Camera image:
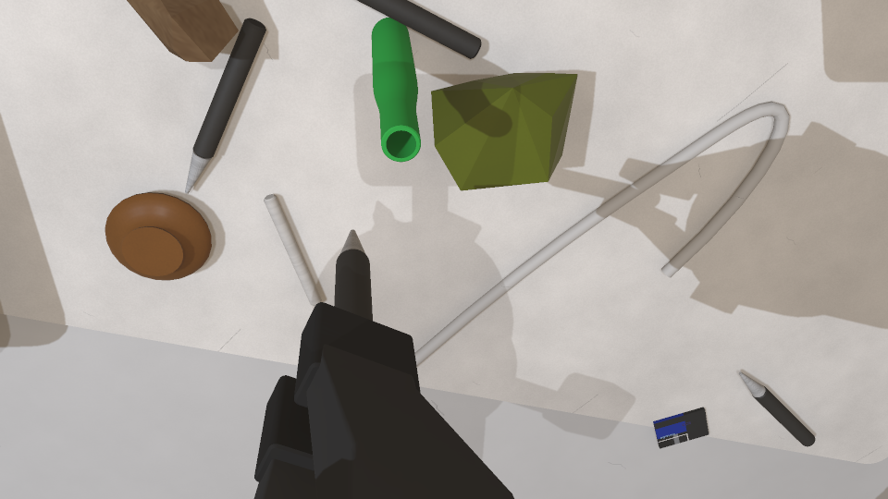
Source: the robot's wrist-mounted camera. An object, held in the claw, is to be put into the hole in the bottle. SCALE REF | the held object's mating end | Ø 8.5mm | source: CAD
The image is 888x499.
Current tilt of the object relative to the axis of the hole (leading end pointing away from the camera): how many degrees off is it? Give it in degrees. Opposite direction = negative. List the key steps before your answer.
If it were straight, the object would be seen about 31° from end-on
It's seen about 23° from end-on
Its back end leans 31 - 23 = 8° toward the camera, so its leading end points away from the camera
=> +8
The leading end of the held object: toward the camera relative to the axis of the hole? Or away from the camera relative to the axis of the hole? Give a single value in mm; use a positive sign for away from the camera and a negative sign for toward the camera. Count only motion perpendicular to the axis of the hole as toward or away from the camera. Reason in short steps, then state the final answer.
Leading end at (352,232), hole at (401,144)
Gap along the axis ≈ 7.6 mm
Pushed straight in, it lands at (353,219)
Its miss has a component of 74.0 px away from the camera
Scale that way ≈ 2.92 px/mm
Offset = 74.0 / 2.92 = 25.3 mm
=> +25.3
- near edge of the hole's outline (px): (401,130)
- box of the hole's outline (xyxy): [386, 130, 416, 158]
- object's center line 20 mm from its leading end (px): (352,260)
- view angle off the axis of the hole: 25 degrees
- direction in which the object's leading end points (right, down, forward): [-0.11, -0.41, 0.90]
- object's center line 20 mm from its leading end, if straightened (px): (351,269)
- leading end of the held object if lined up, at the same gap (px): (402,155)
